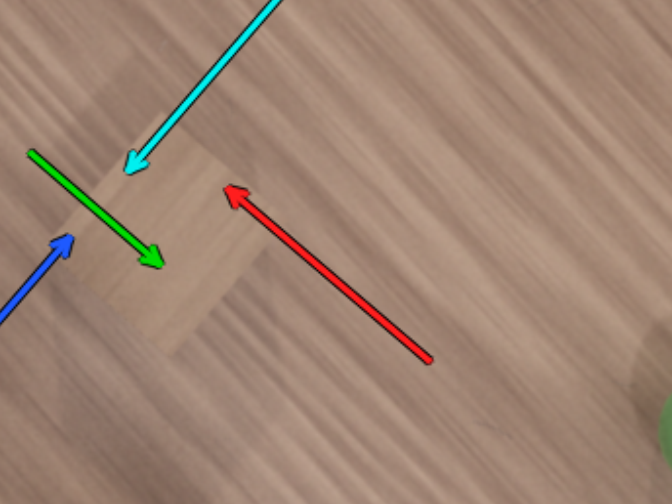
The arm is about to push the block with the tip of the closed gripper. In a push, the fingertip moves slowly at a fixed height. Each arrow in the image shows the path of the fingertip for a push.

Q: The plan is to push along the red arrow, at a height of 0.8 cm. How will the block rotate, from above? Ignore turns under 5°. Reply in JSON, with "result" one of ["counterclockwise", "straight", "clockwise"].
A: {"result": "counterclockwise"}
